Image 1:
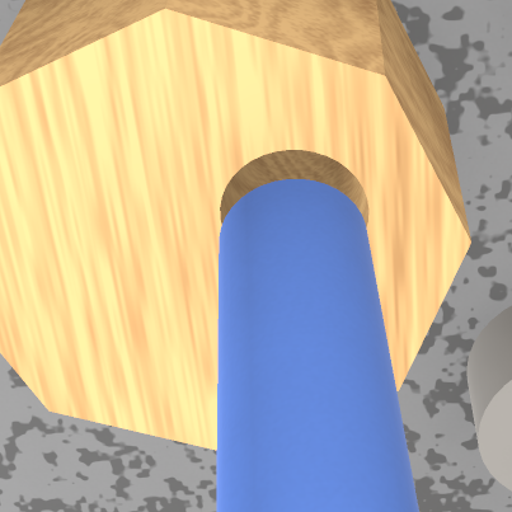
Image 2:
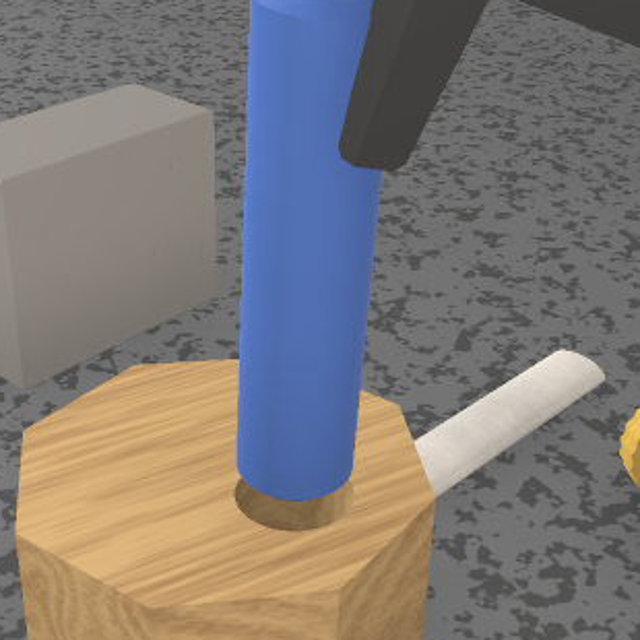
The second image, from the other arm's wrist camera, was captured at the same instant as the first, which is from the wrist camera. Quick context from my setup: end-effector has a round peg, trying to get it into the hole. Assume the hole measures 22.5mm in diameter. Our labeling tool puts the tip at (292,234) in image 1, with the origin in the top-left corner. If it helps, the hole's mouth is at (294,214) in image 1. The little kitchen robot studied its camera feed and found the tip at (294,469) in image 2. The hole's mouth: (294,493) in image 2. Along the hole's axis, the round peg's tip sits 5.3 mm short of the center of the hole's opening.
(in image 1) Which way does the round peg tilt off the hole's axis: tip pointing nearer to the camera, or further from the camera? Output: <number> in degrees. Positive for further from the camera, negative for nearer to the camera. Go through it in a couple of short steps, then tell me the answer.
If it were straight, the round peg would be seen about 34° from end-on
It's seen about 34° from end-on
Its rear end leans 34 - 34 = 0°
So: 0
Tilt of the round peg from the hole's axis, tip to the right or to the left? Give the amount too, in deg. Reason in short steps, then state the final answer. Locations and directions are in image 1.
Tip at (292,234)
30 mm back along its center line: (304,369)
If it were straight, that would be at (288,370)
The difference has a component of 15.9 px to the right
At about 8.01 px/mm, that's 15.9 / 8.01 = 2.0 mm
Its rear end leans asin(2.0 / 30) = 4° that way, so its tip points to the left
So: Left, 4°
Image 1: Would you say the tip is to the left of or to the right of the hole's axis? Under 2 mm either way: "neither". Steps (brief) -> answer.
Tip at (292,234), hole at (294,214)
Gap along the axis ≈ 5.3 mm
Pushed straight in, it lands at (293,214)
Its miss has a component of 1.1 px to the left
Scale that way ≈ 6.62 px/mm
Offset = 1.1 / 6.62 = 0.2 mm
So: neither
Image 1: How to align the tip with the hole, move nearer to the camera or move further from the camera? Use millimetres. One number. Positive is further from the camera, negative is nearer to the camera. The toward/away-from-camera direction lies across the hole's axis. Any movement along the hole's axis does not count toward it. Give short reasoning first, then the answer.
Image 1: tip at (292,234), hole at (294,214)
Image 2: tip at (294,469), hole at (294,493)
Let g be the gap along the axis, d the offset away from image 1's camera, and s the offset to the right in image 1
s ≈ -0.2 mm
In image 1 it looks 3.0 mm out along the axis: 0.55 g + 0.84 d = 3.0
In image 2 it looks 4.3 mm out along the axis: 0.79 g - 0.26 d - 0.55 s = 4.3
Solving: g = 5.3 mm, d = 0.1 mm
So: -0.1
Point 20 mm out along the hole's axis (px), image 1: (292,294)
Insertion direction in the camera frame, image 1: [-0.02, -0.52, 0.85]
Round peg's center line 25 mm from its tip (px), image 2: (301,359)
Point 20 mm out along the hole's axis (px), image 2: (296,404)
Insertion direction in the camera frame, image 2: [-0.04, 0.87, 0.50]
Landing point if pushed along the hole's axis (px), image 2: (293,492)
